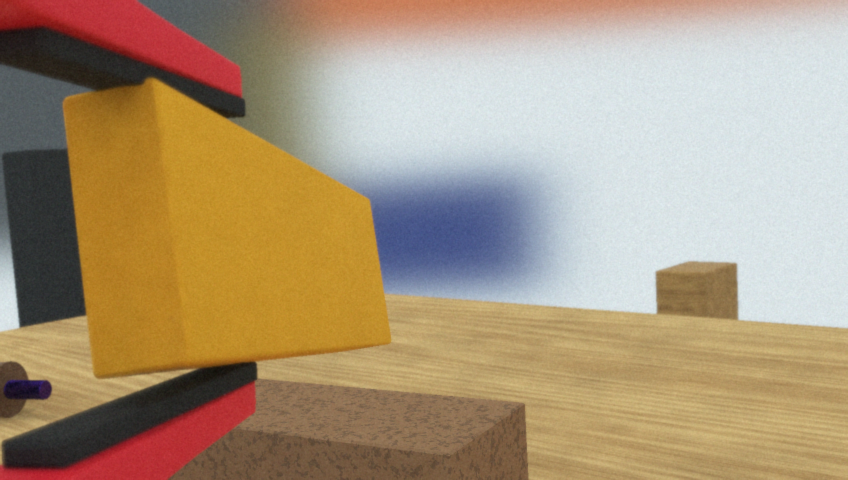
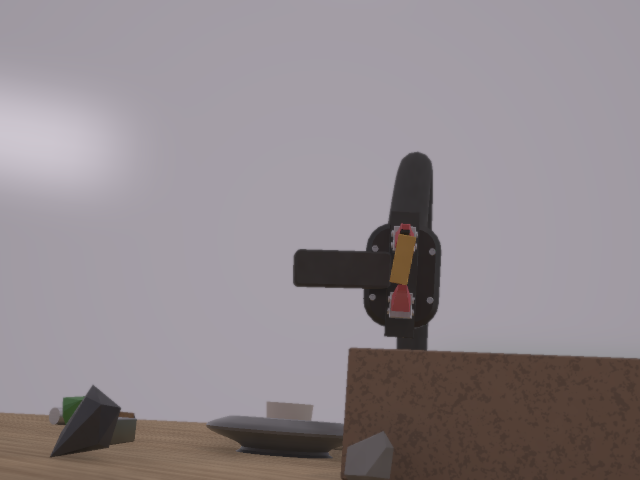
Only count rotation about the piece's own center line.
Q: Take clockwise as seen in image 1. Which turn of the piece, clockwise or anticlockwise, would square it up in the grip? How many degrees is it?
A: clockwise, 8 degrees

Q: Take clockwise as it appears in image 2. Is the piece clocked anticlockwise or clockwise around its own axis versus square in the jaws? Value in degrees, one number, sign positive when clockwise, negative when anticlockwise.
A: +8

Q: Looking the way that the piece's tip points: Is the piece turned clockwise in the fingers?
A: no

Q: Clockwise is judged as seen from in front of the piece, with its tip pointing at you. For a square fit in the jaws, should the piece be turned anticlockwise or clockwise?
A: anticlockwise
